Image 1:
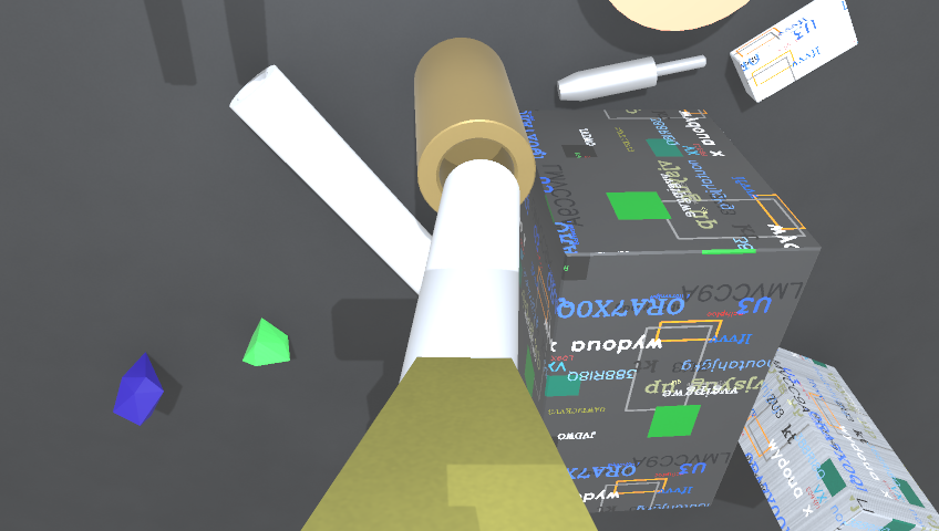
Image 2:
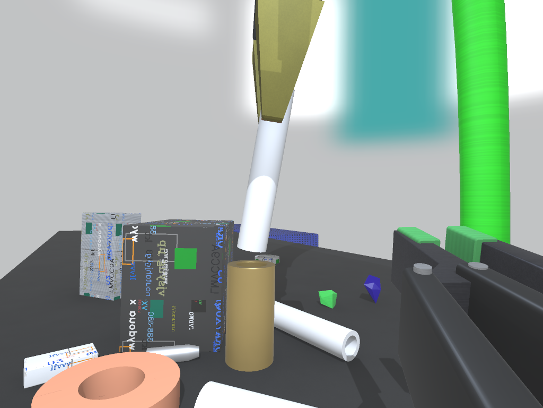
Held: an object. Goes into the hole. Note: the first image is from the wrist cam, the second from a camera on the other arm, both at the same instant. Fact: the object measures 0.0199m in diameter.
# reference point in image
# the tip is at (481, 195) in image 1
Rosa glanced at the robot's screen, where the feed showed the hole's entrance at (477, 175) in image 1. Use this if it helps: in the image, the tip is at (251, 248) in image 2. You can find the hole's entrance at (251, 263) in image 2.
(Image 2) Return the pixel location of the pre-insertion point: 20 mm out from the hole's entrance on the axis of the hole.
(252, 234)
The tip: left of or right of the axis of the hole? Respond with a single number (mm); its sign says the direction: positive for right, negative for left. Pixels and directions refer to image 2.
0
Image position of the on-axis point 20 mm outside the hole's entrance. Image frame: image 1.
(484, 215)
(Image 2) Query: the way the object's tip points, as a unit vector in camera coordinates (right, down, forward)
[-0.18, 0.98, 0.04]
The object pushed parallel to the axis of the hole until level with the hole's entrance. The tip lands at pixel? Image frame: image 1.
(477, 175)
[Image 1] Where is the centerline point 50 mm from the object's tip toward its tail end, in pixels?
(467, 311)
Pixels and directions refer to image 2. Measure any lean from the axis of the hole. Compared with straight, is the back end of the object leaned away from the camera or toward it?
Toward the camera
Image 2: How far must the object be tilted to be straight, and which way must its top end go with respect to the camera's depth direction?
4 degrees, top end away from the camera
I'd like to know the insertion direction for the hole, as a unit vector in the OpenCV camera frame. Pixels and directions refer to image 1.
[-0.08, -0.60, 0.79]
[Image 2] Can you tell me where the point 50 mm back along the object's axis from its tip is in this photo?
(264, 175)
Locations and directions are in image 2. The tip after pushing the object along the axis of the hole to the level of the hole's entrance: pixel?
(251, 263)
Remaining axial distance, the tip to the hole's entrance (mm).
10 mm
